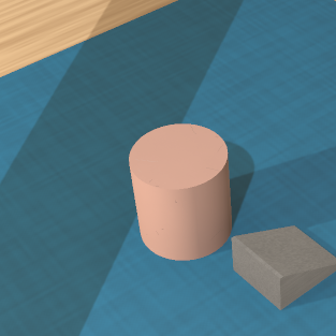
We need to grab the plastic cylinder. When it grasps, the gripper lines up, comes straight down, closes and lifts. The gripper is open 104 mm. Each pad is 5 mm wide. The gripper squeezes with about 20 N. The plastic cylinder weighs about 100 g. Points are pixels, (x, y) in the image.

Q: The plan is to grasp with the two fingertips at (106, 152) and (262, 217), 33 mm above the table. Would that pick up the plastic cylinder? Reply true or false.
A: true
